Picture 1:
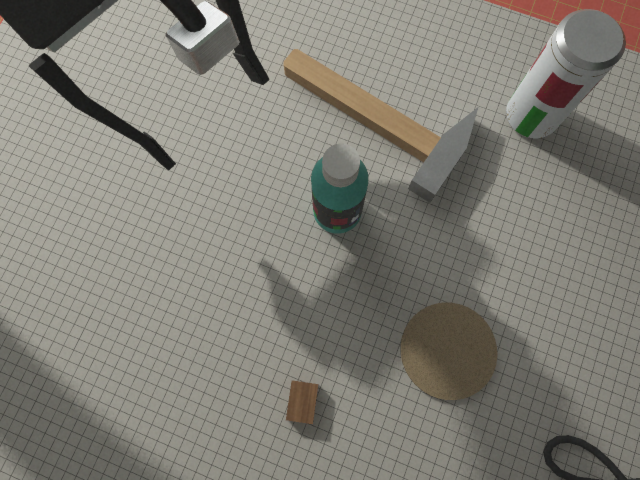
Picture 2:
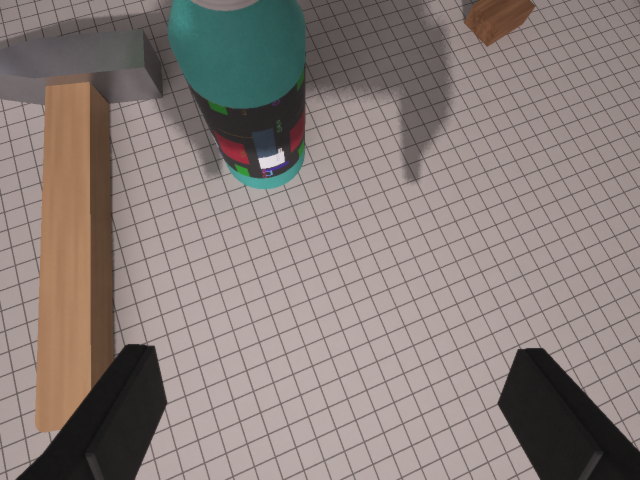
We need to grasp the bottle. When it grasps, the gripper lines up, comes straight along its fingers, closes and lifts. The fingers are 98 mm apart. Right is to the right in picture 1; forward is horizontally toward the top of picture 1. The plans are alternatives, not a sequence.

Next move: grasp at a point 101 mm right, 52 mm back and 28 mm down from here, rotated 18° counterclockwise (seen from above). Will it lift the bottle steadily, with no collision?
Yes.

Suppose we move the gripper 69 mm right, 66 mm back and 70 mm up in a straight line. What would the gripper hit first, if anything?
Nothing

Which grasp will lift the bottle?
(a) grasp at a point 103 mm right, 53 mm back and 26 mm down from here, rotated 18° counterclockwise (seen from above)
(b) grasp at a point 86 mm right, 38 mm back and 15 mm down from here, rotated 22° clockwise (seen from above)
(a)

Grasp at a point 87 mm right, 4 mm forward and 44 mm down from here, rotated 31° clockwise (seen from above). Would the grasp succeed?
No.

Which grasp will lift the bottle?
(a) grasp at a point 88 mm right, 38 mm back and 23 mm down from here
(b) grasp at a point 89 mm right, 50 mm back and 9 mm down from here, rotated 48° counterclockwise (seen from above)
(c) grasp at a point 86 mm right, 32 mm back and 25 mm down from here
(b)

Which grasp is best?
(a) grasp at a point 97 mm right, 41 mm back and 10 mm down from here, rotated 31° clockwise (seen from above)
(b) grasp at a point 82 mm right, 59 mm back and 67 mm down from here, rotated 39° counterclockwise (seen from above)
(a)

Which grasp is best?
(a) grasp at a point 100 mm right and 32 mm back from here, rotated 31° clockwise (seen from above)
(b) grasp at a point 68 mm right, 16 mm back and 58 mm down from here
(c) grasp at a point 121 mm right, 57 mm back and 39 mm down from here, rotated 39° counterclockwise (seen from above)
(c)

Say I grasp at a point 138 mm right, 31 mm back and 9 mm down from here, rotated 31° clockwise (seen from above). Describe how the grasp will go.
A finger hits the bottle on the way in.
